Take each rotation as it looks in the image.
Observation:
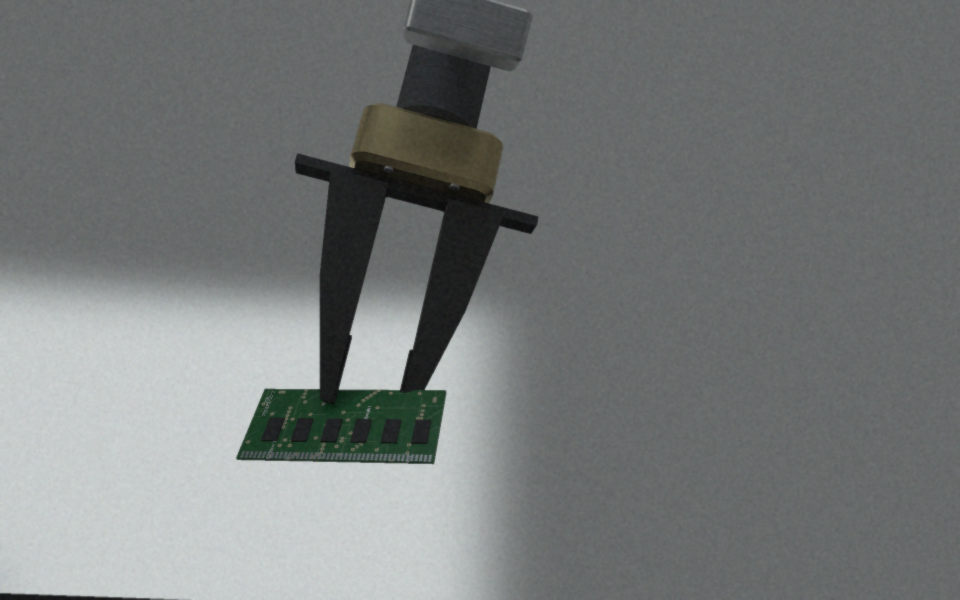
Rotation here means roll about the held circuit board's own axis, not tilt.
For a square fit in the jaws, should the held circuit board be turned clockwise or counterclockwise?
clockwise
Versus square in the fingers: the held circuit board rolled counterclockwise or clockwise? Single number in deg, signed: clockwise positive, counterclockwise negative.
-20
